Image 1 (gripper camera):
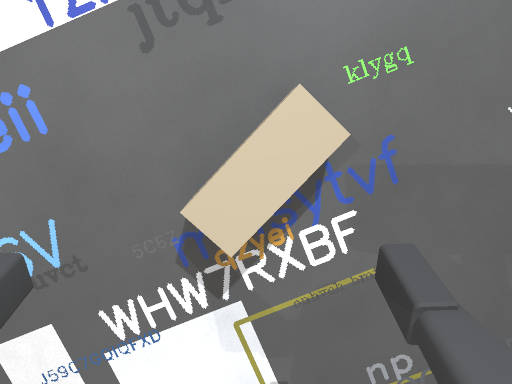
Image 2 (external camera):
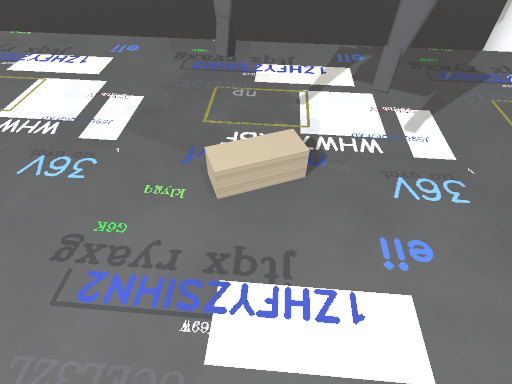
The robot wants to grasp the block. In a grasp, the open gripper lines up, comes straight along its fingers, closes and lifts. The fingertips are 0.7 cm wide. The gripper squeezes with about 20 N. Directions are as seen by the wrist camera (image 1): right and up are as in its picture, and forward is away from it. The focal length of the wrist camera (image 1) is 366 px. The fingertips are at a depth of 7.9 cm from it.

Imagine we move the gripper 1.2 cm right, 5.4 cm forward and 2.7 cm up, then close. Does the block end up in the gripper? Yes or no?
Yes
